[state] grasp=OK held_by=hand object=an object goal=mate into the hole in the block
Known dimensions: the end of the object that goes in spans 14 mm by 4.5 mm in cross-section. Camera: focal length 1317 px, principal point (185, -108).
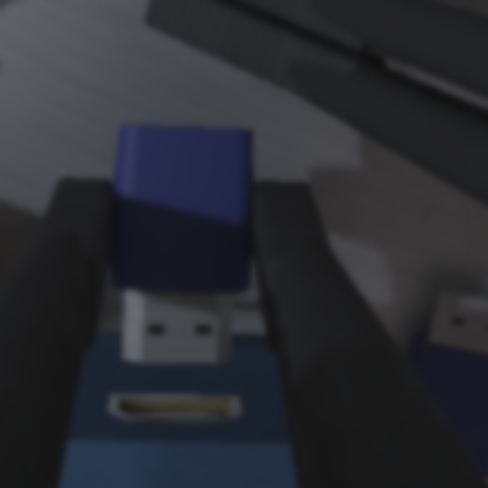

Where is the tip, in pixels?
(177, 360)

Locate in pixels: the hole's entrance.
(174, 409)

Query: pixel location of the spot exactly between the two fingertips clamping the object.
(182, 217)

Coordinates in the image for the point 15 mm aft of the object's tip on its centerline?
(181, 241)

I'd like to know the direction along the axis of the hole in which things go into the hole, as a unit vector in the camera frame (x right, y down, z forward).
[-0.01, 0.99, 0.10]

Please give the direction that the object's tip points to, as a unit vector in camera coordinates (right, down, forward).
[-0.04, 0.99, -0.15]

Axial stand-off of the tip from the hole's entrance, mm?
3.6 mm

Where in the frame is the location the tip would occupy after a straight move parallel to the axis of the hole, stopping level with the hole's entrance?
(176, 387)

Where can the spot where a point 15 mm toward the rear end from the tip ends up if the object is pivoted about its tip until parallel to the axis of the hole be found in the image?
(178, 248)

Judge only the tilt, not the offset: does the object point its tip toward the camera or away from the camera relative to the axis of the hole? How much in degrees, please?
Toward, 14°

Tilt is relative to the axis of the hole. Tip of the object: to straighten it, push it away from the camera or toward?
Away

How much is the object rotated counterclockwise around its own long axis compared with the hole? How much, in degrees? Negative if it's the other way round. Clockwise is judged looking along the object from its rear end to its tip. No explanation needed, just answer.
6

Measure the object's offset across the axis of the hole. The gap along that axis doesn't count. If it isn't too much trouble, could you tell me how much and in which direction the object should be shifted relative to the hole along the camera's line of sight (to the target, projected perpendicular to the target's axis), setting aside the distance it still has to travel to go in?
5.8 mm toward the camera

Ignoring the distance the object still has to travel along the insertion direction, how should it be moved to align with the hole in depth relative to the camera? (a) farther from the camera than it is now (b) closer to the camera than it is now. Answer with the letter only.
b

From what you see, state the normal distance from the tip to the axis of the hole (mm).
5.8 mm
